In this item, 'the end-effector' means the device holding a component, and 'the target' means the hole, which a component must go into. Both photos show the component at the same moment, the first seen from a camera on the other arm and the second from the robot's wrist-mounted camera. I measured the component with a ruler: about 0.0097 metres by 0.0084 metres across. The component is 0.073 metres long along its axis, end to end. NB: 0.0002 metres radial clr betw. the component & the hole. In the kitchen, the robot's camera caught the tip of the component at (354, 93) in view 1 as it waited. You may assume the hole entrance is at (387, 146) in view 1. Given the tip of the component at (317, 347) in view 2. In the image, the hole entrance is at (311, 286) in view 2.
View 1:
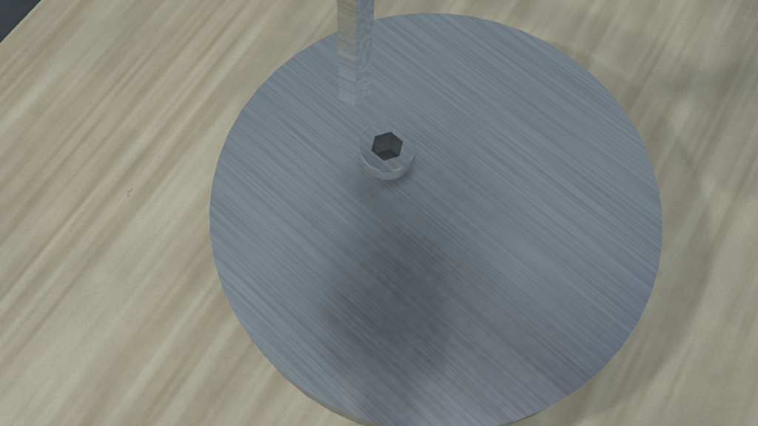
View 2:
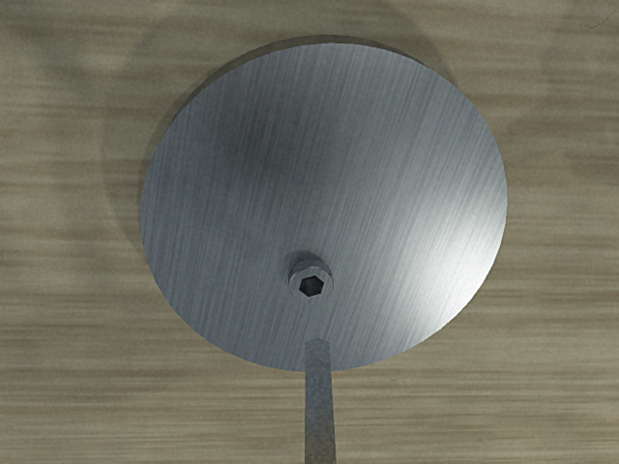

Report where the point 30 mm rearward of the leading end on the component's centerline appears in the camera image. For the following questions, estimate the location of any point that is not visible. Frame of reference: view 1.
(355, 20)
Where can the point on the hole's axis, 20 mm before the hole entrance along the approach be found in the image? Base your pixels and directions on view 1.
(387, 112)
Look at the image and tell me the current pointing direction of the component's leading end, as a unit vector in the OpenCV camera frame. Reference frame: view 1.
[-0.04, 0.43, 0.90]
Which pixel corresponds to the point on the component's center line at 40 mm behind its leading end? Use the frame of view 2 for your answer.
(319, 440)
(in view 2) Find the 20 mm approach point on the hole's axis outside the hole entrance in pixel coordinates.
(316, 318)
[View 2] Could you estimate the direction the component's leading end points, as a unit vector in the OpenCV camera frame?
[0.00, -0.44, 0.90]
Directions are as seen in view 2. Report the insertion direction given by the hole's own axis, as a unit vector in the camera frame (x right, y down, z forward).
[-0.08, -0.45, 0.89]
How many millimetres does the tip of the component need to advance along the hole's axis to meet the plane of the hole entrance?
22.6 mm
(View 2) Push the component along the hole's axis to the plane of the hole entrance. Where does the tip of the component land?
(311, 308)
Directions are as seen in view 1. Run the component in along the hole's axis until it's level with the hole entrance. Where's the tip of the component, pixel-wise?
(357, 132)
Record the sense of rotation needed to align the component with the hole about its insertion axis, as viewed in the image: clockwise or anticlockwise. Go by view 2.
clockwise
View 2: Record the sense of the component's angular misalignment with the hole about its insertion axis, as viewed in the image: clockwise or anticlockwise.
anticlockwise
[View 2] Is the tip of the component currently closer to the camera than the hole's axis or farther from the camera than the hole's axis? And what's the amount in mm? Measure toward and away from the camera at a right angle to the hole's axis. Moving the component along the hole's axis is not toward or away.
farther, 10.1 mm
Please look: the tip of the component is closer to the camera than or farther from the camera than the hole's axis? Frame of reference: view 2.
farther
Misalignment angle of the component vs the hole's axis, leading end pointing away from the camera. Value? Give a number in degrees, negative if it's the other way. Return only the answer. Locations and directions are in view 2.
1
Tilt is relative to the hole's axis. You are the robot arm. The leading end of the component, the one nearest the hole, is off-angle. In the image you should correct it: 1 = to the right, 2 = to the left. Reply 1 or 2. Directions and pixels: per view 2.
2
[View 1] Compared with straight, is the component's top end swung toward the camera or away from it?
The top end is swung away from the camera.
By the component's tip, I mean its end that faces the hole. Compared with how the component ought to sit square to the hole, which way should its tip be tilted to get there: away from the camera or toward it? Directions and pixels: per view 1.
Away from the camera
